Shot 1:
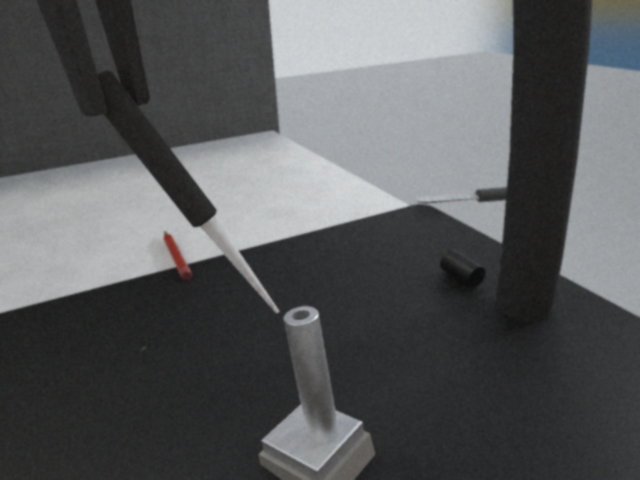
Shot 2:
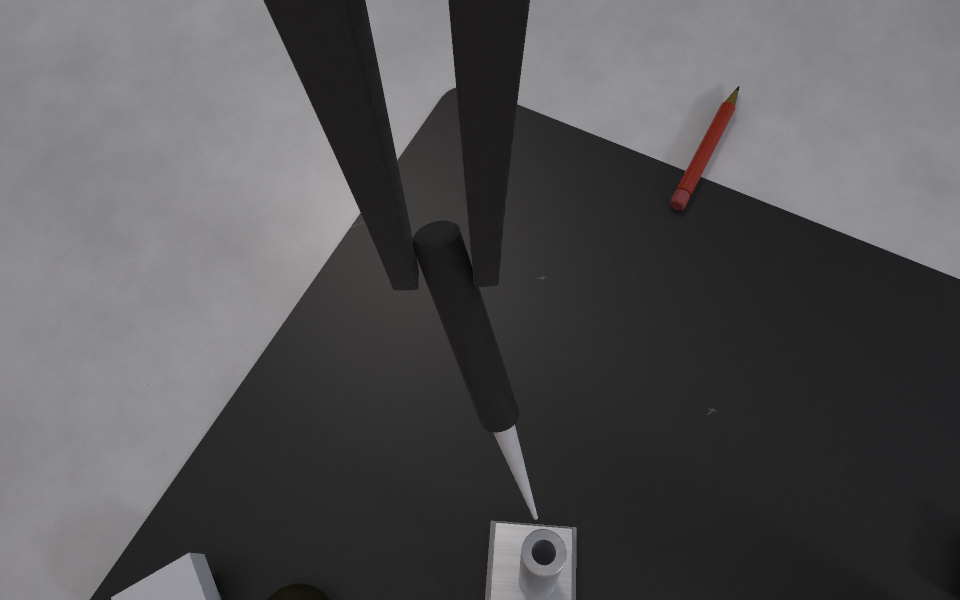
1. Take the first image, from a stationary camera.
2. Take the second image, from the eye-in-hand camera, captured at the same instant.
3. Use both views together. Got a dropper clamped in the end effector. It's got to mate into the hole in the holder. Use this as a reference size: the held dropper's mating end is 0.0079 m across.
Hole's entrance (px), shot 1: [300, 315]
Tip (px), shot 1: [277, 312]
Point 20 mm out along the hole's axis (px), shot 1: [293, 276]
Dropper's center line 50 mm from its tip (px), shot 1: [212, 228]
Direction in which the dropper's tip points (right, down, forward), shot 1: [0.55, 0.78, 0.30]
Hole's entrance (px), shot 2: [543, 552]
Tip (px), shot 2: [535, 517]
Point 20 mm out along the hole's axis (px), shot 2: [546, 540]
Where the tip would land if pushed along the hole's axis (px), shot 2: [535, 518]
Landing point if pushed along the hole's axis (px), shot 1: [277, 313]
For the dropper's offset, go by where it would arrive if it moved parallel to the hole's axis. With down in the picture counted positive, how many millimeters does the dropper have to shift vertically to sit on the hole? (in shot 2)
12 mm
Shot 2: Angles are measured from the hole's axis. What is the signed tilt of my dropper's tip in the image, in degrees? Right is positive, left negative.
13°
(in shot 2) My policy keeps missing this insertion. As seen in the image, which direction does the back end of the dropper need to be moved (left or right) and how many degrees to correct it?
Right, 13 degrees
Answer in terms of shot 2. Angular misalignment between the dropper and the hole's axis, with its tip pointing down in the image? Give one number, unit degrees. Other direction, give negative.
21
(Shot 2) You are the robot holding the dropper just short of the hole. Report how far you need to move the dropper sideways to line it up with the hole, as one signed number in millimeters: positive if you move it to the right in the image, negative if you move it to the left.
+2 mm
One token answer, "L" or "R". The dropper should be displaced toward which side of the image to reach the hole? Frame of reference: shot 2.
R
